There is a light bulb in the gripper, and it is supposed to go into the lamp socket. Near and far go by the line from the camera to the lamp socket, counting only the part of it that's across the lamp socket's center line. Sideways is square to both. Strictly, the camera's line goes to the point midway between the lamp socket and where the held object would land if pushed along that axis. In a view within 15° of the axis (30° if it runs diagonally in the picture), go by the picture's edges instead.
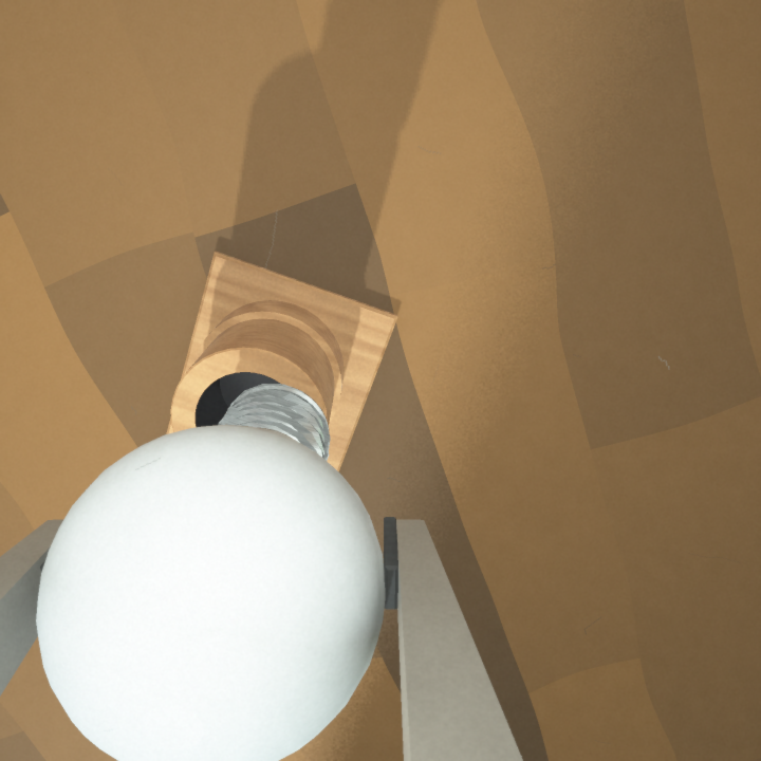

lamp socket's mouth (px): [249, 422]
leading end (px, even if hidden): [277, 431]
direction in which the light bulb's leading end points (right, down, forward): [0.00, -0.36, 0.93]
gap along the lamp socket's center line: 4.9 mm
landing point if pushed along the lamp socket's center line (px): [280, 423]
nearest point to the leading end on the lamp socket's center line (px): [245, 431]

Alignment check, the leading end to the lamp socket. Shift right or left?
left

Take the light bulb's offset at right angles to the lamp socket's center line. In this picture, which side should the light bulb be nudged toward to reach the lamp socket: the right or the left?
It should be nudged toward the left.
